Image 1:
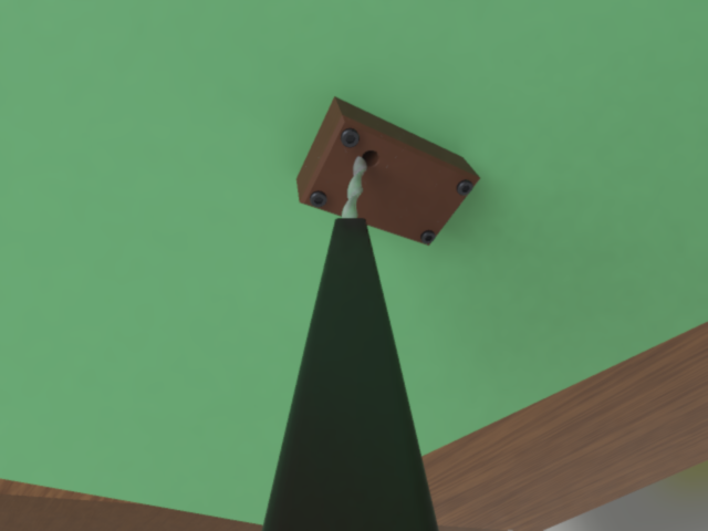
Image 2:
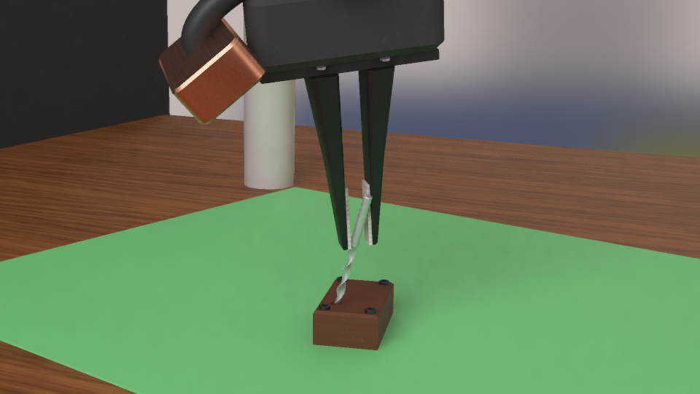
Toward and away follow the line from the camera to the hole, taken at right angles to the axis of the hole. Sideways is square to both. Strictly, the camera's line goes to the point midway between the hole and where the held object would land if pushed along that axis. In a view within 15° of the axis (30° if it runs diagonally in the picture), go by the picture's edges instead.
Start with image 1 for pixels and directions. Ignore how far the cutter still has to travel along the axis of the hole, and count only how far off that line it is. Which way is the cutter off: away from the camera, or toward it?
toward
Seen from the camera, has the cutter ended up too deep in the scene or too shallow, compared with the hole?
Too shallow
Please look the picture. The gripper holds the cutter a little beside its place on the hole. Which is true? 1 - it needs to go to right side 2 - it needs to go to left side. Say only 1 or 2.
1
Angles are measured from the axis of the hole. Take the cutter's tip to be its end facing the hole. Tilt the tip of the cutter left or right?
Left
